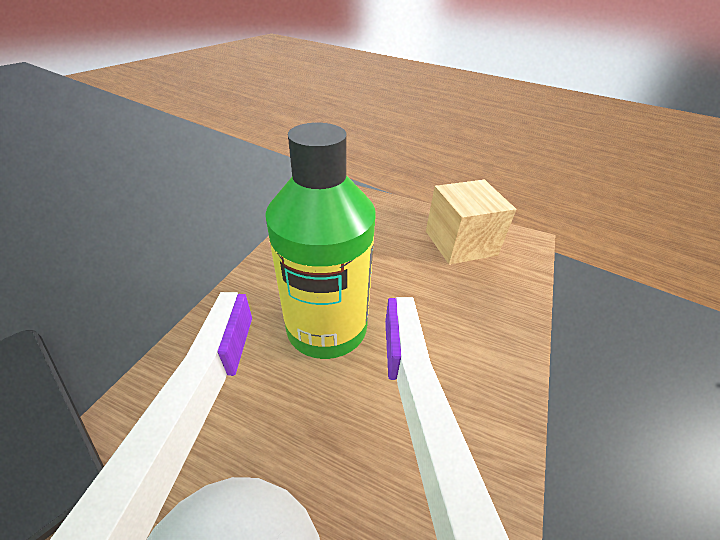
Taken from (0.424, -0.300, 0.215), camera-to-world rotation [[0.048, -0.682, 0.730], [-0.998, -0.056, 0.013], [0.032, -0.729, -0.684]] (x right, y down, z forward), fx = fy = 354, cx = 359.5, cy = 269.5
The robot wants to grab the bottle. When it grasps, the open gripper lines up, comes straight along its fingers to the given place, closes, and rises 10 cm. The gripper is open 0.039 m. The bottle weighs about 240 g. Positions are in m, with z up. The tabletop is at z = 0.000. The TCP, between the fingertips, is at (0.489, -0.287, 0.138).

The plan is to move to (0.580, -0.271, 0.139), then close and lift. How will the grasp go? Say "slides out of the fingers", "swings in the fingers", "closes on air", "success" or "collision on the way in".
slides out of the fingers

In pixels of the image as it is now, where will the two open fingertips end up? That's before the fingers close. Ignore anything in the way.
(268, 155) and (351, 158)

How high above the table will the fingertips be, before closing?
0.139 m
